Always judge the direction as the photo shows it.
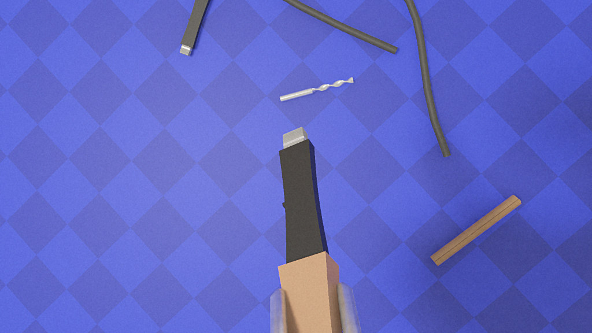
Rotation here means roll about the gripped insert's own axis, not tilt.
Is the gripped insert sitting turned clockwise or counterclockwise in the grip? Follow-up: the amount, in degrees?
23° counterclockwise
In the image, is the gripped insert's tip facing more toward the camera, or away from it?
away
